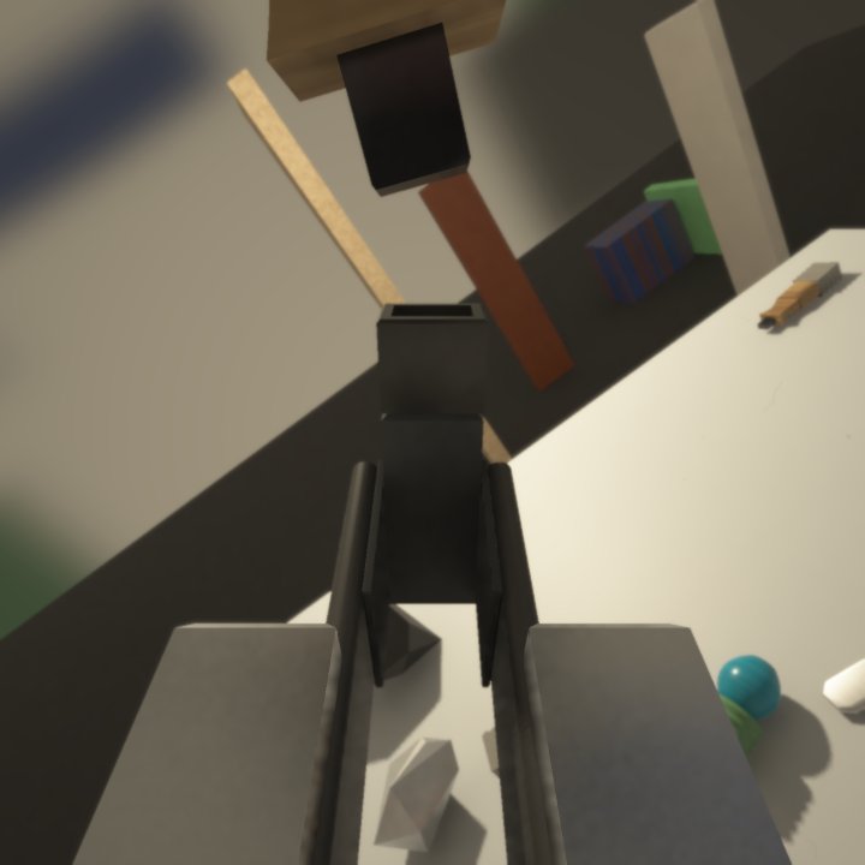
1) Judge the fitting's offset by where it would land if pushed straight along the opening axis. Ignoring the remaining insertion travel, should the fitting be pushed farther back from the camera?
Yes.
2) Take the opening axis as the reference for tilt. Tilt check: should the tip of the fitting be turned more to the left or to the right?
left
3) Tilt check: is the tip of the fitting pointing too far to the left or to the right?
right
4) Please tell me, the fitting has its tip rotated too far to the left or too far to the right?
Too far to the right.
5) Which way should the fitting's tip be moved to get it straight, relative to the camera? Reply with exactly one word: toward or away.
away
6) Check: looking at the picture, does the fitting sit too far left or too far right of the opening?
Too far left
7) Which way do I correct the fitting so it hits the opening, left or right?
right
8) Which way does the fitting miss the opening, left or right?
left
